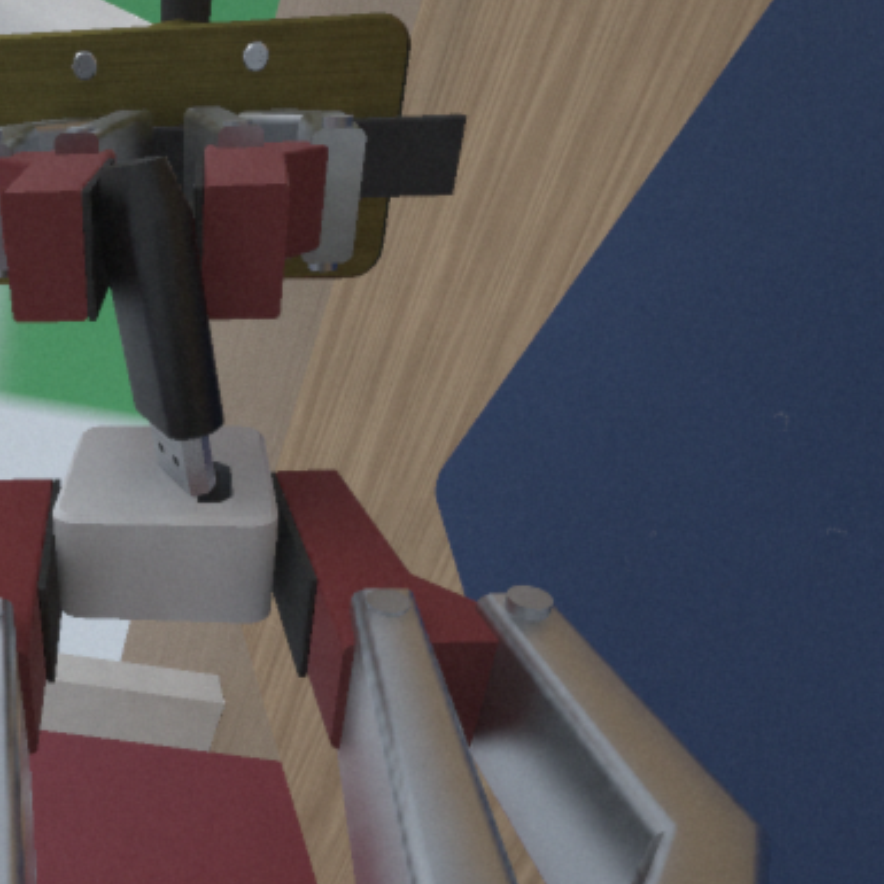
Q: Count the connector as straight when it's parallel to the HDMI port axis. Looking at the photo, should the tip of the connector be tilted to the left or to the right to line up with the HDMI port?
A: To the left.
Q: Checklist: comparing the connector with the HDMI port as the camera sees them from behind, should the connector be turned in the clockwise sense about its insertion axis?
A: Yes
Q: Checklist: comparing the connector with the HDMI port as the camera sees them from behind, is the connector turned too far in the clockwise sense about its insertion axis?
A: No
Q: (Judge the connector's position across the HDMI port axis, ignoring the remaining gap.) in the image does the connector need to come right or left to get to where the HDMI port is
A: right
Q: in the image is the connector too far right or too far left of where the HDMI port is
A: too far left
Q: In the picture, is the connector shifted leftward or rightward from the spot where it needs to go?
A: It's shifted leftward.
